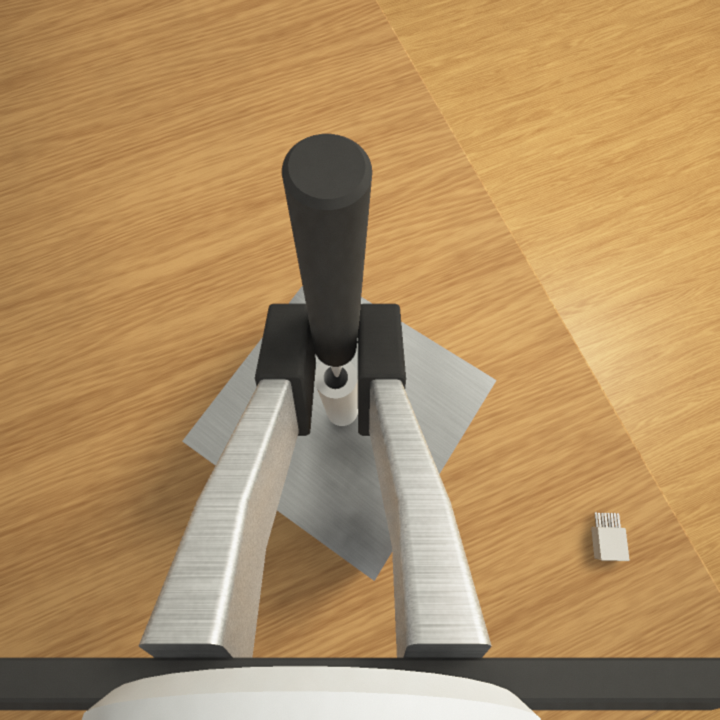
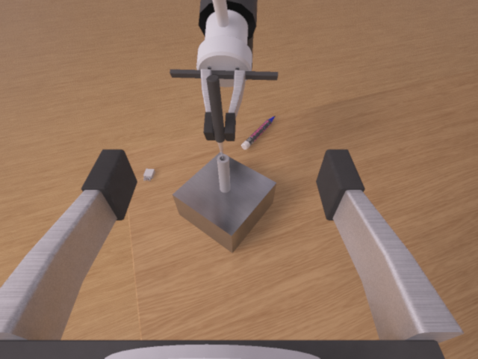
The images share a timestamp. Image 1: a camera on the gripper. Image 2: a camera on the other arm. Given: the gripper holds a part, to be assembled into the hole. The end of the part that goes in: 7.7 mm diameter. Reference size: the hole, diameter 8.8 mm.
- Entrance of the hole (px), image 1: (335, 377)
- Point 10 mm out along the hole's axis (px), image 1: (334, 369)
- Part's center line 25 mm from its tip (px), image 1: (335, 353)

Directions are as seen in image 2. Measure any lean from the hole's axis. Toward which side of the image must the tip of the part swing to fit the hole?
Left

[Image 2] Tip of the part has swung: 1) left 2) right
2
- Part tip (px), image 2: (222, 158)
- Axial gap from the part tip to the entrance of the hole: 1.2 mm
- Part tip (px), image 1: (336, 374)
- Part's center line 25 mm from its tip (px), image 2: (220, 143)
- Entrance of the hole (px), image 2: (223, 158)
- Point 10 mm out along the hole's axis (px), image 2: (222, 152)
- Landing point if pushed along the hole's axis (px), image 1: (337, 375)
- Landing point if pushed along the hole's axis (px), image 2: (222, 158)
